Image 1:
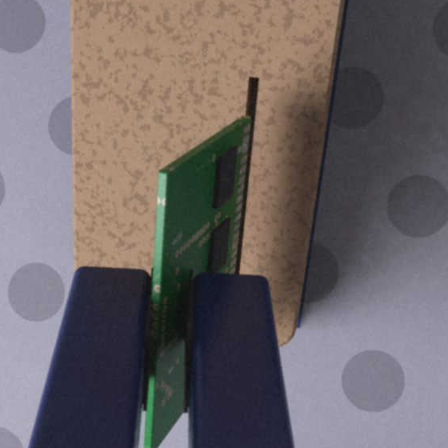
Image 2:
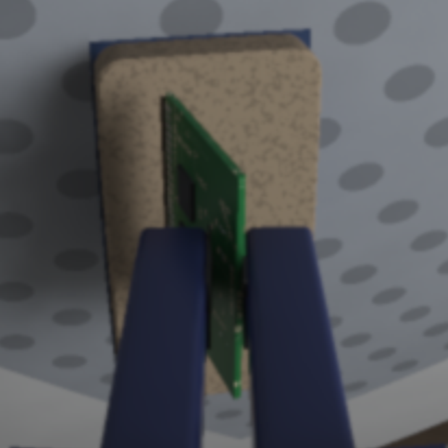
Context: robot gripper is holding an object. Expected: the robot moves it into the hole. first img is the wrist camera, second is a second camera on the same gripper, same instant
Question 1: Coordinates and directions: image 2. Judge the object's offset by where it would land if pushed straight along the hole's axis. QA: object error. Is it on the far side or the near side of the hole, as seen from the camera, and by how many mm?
Near side, 5.1 mm
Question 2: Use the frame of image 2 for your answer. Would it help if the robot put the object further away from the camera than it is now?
Yes
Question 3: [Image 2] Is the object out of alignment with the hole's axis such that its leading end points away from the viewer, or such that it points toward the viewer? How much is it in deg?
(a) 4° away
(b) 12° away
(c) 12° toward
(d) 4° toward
d
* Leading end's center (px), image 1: (234, 242)
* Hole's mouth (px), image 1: (241, 202)
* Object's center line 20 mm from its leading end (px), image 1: (199, 279)
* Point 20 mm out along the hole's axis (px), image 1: (228, 241)
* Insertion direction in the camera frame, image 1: [0.17, -0.47, 0.87]
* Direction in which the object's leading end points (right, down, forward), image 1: [0.36, -0.40, 0.84]
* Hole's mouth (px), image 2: (167, 200)
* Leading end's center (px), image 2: (171, 199)
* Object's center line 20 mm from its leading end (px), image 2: (201, 244)
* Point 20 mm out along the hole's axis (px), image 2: (178, 242)
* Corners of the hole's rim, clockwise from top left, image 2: (159, 97), (168, 97), (175, 289), (167, 290)
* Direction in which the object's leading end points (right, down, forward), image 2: [-0.37, -0.34, 0.86]
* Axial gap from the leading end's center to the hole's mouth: 9.2 mm
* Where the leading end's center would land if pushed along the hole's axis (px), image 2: (166, 181)
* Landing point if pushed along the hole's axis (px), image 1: (240, 225)
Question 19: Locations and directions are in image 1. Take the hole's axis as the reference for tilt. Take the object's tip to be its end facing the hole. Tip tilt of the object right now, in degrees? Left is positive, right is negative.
-12°
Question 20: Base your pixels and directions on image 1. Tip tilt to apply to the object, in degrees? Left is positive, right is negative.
+12°
